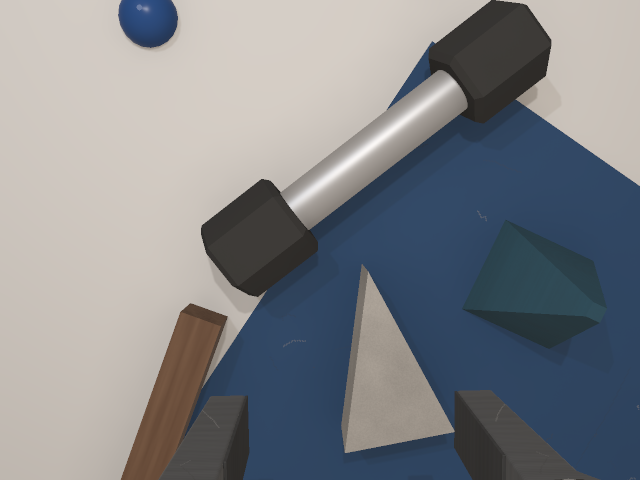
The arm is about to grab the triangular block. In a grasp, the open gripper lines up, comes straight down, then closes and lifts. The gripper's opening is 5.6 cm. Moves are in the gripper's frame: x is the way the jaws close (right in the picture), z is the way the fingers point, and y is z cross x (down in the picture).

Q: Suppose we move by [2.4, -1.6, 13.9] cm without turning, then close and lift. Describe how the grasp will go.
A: It's held firmly, and lifts cleanly.
